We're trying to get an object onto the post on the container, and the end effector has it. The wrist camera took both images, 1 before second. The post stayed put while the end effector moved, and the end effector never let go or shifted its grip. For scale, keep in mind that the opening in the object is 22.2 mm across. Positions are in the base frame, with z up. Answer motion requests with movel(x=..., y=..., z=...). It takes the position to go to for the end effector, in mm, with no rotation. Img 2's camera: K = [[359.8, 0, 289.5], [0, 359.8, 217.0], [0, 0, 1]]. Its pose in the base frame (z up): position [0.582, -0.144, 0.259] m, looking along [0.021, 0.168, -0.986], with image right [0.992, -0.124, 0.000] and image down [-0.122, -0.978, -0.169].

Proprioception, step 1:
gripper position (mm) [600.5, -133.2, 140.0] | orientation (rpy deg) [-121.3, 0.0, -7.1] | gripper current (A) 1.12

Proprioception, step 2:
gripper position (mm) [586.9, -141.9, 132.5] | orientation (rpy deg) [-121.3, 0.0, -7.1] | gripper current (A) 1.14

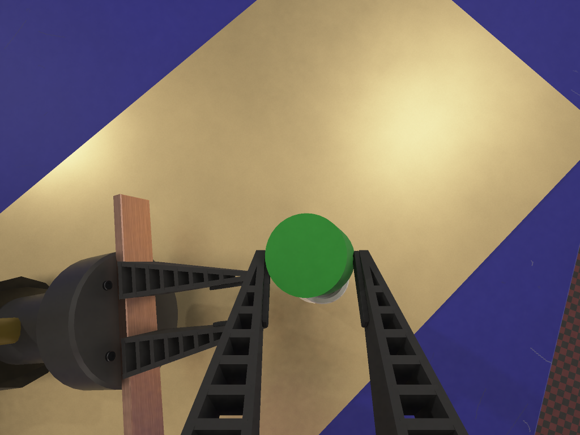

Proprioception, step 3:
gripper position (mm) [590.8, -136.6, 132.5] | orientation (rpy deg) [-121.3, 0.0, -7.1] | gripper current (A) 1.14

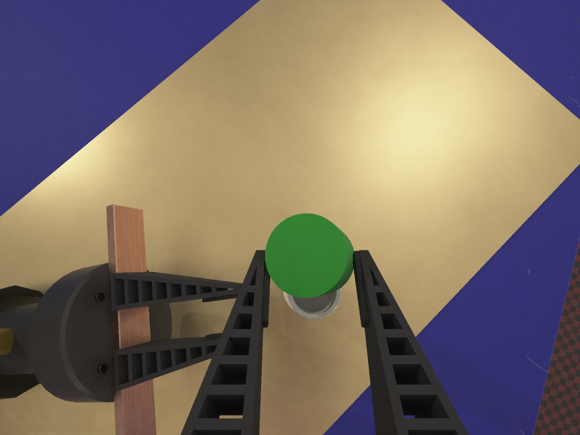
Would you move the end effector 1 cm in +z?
movel(x=590.8, y=-136.6, z=142.5)

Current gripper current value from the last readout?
1.14 A

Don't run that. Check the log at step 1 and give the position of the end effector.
[600.5, -133.2, 140.0]

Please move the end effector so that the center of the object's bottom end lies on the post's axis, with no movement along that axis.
movel(x=587.7, y=-148.6, z=132.5)
